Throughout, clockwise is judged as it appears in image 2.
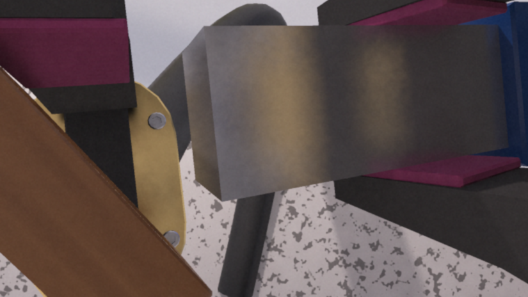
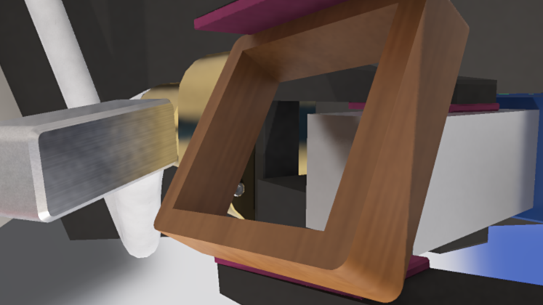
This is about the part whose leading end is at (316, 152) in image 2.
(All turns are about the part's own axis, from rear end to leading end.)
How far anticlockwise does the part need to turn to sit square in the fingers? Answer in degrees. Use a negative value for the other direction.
1
